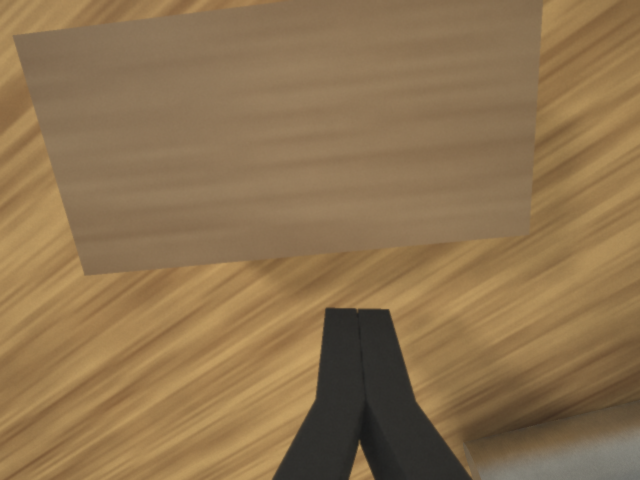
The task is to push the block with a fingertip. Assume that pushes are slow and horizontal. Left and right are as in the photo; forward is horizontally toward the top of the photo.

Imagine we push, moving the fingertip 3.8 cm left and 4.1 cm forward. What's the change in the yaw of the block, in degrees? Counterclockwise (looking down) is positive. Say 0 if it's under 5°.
-22
